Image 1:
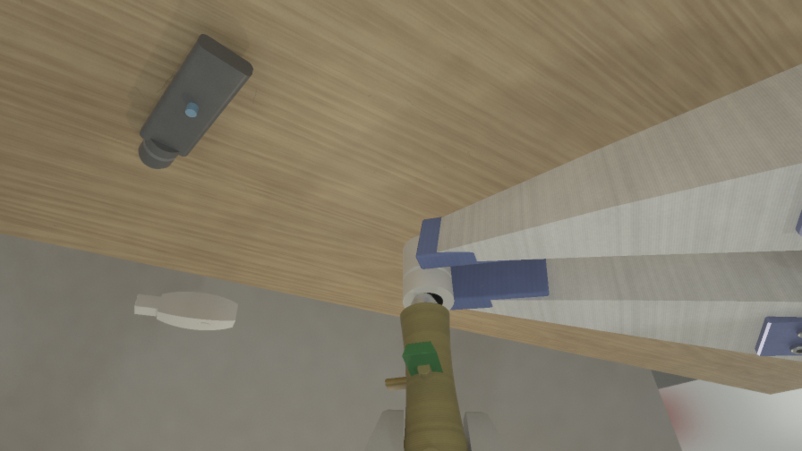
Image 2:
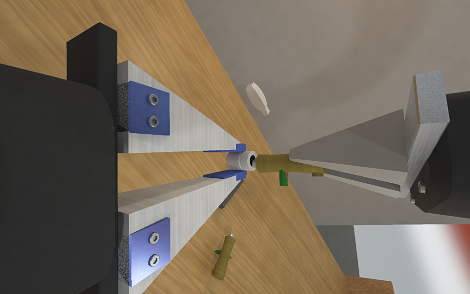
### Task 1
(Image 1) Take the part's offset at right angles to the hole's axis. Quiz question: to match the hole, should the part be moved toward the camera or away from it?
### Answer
Away from it
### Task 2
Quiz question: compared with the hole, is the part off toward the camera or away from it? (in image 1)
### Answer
Toward it
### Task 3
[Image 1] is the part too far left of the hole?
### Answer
yes
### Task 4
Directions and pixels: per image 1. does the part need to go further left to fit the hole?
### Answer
no
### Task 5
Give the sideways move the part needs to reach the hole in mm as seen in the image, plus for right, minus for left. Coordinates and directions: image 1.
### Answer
+1.6 mm
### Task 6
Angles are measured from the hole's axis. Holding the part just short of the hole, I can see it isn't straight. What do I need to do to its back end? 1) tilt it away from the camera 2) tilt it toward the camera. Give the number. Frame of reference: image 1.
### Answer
2
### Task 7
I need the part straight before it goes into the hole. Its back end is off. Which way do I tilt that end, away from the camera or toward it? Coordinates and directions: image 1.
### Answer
Toward the camera.
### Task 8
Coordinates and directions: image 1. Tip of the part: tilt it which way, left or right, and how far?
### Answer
2° to the right
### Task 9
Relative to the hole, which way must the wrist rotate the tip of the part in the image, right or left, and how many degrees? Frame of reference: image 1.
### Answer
Right, 2 degrees
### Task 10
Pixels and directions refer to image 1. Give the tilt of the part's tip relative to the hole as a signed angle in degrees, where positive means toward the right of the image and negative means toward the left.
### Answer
-2°
